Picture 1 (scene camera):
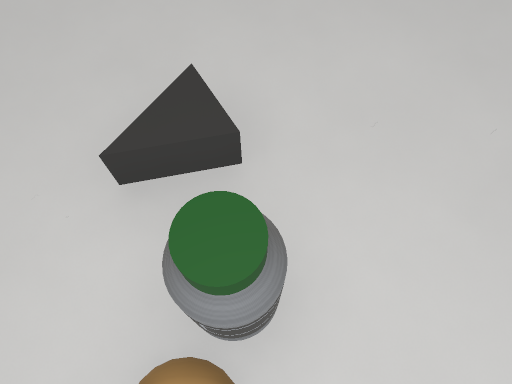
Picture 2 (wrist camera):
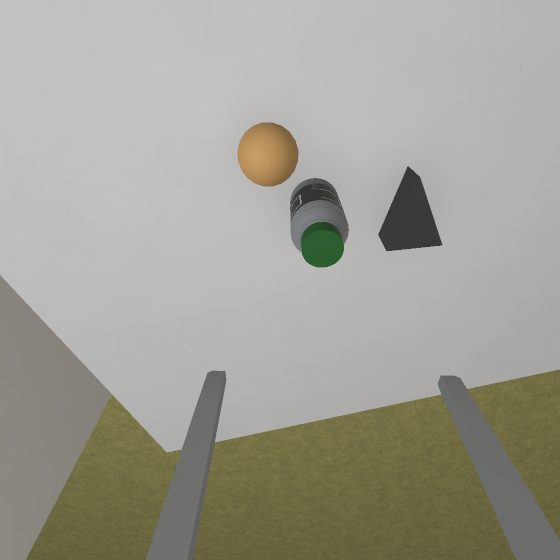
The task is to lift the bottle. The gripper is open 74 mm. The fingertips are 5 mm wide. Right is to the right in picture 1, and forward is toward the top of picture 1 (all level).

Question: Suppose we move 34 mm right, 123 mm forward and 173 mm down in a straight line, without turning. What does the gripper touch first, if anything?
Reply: Nothing
